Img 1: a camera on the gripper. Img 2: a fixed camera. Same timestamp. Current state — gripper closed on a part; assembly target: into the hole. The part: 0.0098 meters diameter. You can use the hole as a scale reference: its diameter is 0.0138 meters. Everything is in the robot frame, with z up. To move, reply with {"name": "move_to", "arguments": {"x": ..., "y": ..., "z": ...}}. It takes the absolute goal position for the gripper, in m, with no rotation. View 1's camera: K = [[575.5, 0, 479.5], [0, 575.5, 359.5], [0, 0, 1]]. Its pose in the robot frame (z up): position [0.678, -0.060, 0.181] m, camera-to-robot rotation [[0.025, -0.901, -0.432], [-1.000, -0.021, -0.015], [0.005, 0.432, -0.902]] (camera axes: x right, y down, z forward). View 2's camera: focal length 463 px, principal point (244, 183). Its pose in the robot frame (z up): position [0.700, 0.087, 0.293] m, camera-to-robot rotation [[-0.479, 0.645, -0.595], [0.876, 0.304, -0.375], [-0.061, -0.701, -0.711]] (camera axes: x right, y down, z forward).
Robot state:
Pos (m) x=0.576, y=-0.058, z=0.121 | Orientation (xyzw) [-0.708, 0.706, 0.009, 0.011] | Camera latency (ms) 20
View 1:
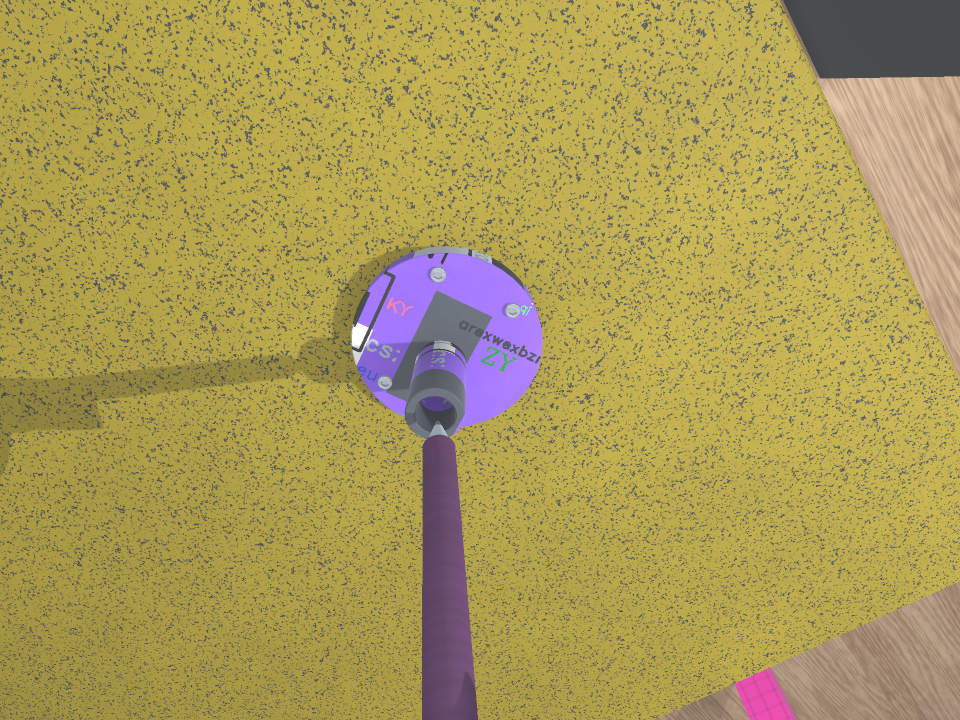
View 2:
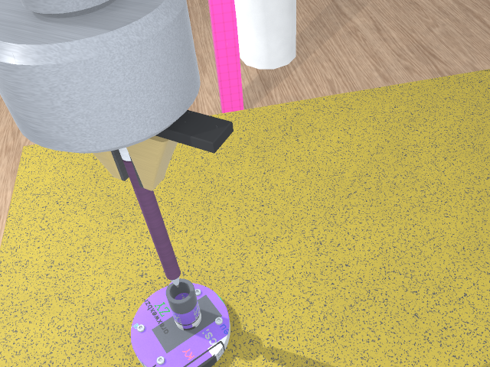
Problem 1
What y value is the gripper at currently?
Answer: -0.058 m
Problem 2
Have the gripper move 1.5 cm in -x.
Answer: {"name": "move_to", "arguments": {"x": 0.561, "y": -0.058, "z": 0.121}}
